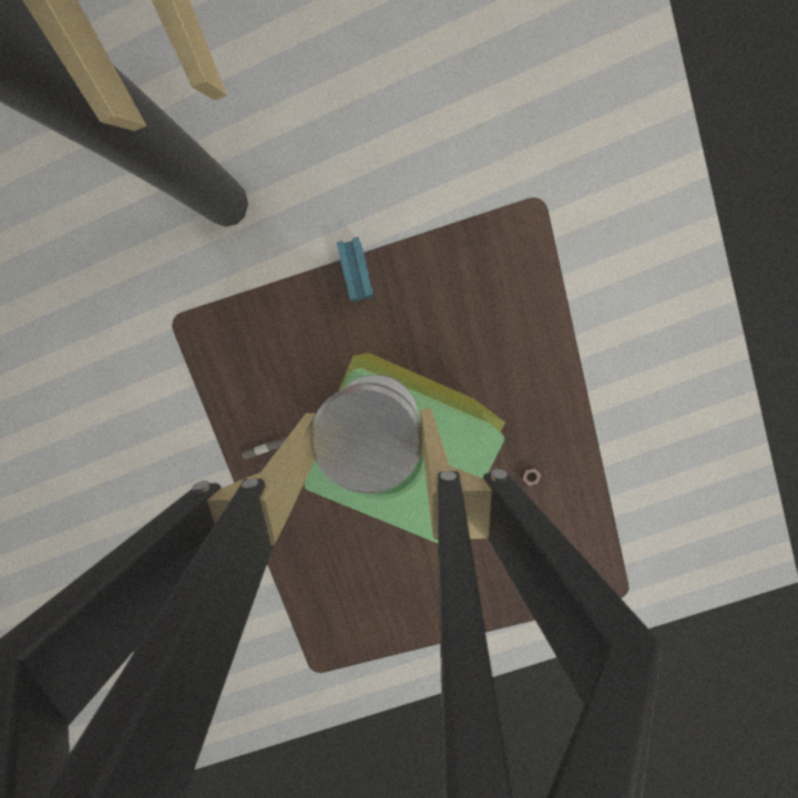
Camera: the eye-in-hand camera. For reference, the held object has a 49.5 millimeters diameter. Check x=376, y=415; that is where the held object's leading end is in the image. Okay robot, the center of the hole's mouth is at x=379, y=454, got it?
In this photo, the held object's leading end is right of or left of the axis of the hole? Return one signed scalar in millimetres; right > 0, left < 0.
-8.4
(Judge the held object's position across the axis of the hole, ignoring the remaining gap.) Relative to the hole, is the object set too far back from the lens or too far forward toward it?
Too far forward toward the lens, 24.4 mm.
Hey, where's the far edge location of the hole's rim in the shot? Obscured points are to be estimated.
x=367, y=494
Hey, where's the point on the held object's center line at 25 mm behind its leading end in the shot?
x=372, y=425
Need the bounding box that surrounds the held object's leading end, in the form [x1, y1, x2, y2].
[338, 377, 414, 451]
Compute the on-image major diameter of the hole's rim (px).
89
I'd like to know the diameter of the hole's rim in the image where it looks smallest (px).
84
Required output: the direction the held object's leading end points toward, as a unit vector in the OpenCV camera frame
[0.01, -0.16, 0.99]
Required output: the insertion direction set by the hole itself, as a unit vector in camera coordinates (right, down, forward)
[0.01, -0.16, 0.99]
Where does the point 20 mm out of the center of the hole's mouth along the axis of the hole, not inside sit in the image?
x=376, y=466
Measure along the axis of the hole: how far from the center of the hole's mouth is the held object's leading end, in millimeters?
3.0 mm
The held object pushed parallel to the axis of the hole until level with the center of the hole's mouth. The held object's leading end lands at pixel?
x=376, y=414
